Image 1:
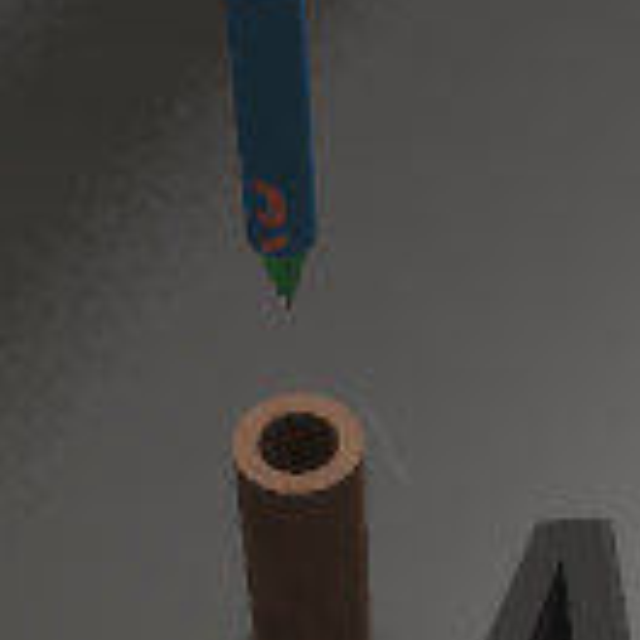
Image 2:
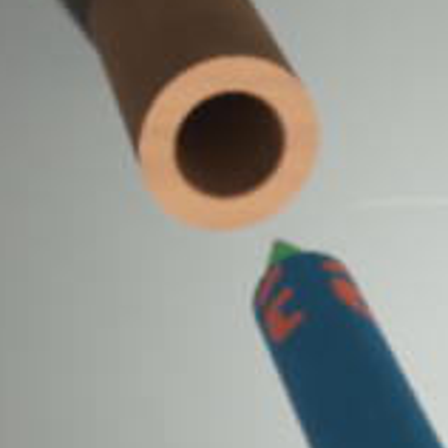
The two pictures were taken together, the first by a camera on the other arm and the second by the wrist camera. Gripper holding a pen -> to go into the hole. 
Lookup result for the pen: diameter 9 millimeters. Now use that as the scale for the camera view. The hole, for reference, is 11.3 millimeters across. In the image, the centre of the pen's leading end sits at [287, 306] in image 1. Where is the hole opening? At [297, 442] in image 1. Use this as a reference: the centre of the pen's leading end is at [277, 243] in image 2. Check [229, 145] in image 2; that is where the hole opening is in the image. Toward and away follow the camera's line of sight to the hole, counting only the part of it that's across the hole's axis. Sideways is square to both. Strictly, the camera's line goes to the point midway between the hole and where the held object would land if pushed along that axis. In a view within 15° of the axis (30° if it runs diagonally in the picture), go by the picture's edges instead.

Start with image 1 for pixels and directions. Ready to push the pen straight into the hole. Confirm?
Yes. It's lined up and straight, so push it straight in.
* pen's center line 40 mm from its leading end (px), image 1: [269, 59]
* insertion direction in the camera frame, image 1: [-0.01, 0.63, 0.78]
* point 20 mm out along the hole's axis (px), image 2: [263, 217]
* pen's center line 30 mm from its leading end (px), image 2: [345, 385]
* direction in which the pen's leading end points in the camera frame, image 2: [-0.01, -0.52, 0.85]
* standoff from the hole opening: 27 mm
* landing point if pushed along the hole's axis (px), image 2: [230, 145]
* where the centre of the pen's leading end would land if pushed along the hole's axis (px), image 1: [297, 441]
